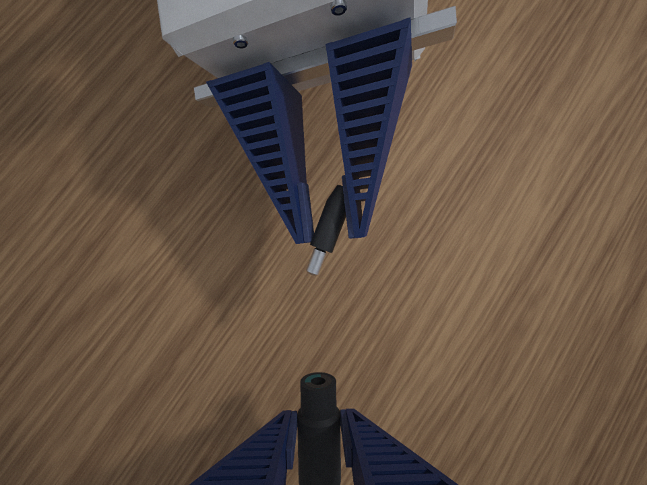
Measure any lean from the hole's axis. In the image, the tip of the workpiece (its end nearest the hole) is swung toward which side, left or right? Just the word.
left
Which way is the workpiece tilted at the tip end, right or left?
Left
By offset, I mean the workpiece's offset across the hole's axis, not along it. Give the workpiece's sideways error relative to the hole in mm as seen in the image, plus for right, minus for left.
-2.1 mm
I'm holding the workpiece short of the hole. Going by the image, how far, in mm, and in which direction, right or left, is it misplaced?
2.1 mm, left
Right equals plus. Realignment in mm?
2.1 mm
